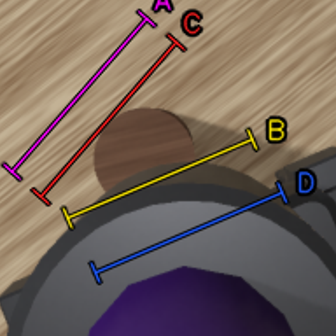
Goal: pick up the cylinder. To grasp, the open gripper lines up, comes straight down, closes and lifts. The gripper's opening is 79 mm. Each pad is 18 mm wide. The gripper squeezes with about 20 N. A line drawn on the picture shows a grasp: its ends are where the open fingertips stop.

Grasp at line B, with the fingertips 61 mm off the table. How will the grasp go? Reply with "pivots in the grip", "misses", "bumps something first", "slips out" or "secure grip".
secure grip
